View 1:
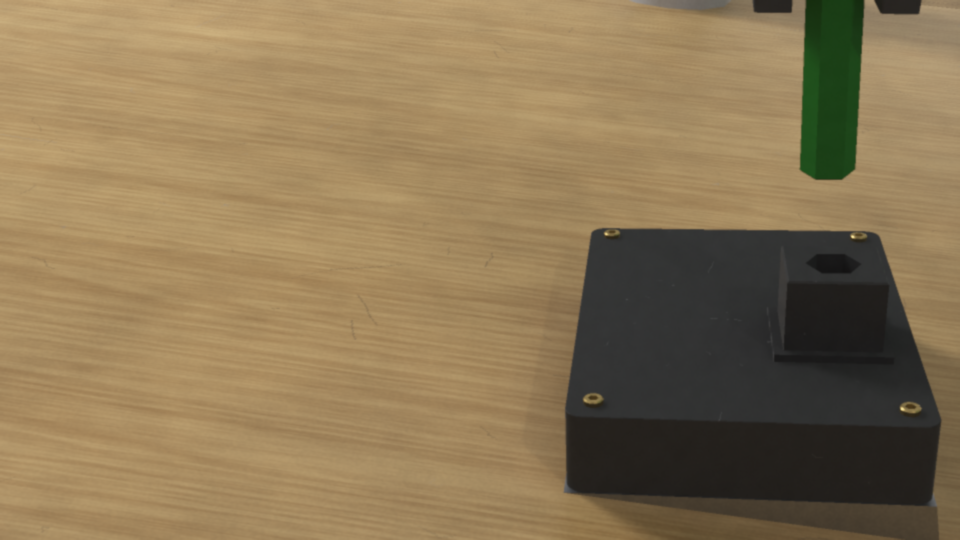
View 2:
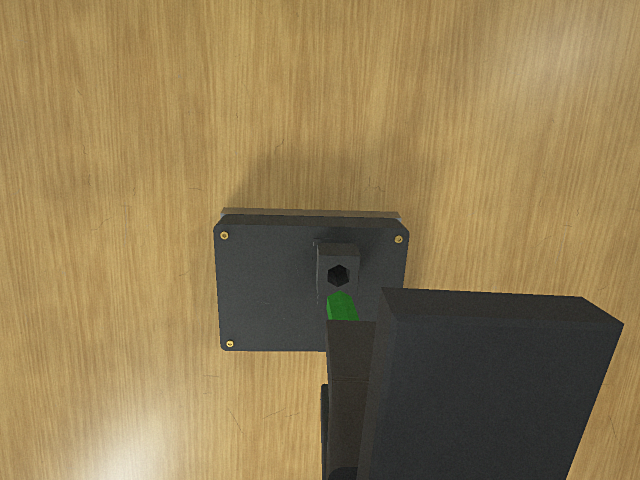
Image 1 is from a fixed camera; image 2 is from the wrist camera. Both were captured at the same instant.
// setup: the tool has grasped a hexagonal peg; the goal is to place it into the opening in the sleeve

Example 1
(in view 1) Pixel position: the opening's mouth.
[833, 263]
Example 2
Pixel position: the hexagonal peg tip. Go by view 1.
[827, 171]
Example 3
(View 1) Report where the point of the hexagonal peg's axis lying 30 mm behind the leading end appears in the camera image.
[833, 29]
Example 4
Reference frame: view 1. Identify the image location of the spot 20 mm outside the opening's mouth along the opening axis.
[840, 173]
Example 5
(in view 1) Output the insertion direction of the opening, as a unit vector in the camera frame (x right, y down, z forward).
[0.04, 0.91, 0.42]
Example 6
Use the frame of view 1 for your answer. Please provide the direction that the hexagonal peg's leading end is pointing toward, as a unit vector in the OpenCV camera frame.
[0.07, 0.88, 0.46]
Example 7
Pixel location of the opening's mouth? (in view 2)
[338, 275]
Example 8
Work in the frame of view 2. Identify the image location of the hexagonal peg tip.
[338, 302]
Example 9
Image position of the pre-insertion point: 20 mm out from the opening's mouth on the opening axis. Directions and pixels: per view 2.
[343, 297]
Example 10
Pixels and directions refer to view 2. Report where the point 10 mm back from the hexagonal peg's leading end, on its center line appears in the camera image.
[342, 315]
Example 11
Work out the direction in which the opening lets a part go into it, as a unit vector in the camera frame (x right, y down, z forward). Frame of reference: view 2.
[-0.04, -0.33, 0.94]
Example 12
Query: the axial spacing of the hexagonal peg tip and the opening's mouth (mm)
19.9 mm
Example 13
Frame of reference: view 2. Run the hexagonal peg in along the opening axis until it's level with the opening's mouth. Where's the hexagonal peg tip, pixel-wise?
[334, 280]
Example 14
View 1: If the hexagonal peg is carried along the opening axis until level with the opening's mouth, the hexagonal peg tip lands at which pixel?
[821, 259]
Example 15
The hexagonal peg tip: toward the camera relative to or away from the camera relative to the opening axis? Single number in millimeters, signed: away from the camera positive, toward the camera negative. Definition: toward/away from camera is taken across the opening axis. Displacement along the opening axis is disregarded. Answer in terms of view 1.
1.5
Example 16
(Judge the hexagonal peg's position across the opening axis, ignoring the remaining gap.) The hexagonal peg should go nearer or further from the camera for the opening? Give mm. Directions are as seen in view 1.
Nearer, 1.5 mm.
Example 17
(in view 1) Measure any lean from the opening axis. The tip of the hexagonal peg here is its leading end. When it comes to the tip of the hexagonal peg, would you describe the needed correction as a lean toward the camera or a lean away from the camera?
Toward
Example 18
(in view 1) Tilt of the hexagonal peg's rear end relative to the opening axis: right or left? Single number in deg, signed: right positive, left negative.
-1
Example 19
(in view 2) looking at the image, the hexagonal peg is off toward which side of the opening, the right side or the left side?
the left side
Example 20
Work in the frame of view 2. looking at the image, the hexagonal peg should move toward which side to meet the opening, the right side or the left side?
the right side
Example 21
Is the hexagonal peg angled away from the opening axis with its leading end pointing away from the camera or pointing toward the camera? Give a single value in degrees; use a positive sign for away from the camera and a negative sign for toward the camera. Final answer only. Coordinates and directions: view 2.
-2
